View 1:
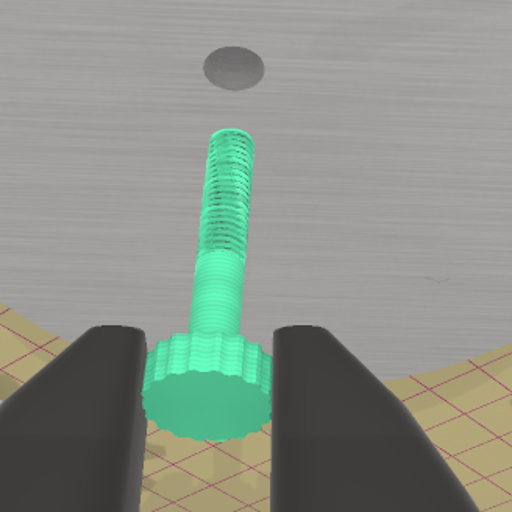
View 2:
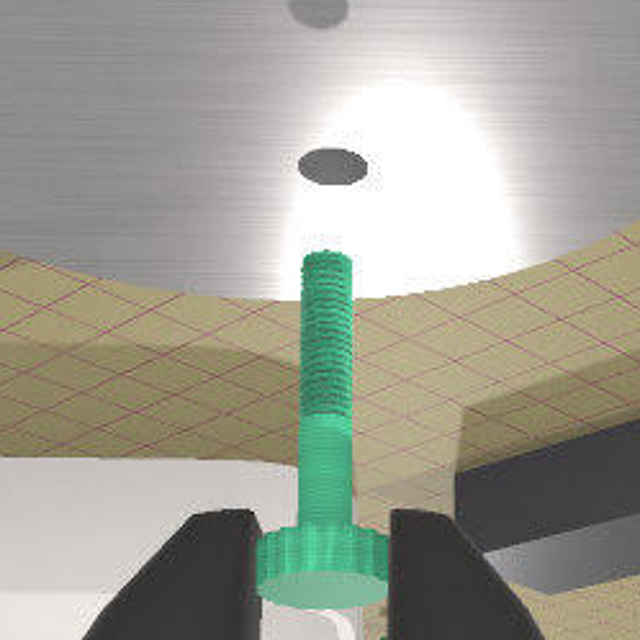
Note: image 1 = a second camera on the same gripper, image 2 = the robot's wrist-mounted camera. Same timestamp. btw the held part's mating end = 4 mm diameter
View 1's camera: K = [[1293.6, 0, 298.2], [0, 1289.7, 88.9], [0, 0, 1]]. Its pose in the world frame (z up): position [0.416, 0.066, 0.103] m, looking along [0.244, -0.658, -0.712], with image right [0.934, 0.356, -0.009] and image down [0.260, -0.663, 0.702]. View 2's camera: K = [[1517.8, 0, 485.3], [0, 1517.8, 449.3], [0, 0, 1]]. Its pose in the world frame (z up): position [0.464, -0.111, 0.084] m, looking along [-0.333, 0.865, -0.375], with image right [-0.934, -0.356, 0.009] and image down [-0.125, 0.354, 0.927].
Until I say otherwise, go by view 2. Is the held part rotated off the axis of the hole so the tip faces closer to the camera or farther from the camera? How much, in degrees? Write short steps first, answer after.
If it were straight, the held part would be seen about 61° from end-on
It's seen about 61° from end-on
Its rear end leans 61 - 61 = 0°
So: 0°
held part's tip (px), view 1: (231, 142)
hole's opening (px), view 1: (233, 68)
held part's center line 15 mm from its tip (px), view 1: (218, 283)
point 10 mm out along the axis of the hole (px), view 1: (228, 150)
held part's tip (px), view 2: (327, 261)
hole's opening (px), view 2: (333, 167)
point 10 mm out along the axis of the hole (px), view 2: (329, 280)
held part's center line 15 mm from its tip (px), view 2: (325, 445)
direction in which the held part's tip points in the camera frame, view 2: [-0.03, -0.93, 0.38]
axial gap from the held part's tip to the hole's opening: 8.6 mm
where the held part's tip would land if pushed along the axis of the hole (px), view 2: (330, 164)
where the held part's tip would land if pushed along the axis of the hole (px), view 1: (236, 72)
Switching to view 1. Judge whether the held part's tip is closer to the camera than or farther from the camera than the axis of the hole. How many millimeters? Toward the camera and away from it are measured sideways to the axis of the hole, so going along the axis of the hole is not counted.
0.5 mm farther
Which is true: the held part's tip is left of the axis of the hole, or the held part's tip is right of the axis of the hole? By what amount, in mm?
0.2 mm right
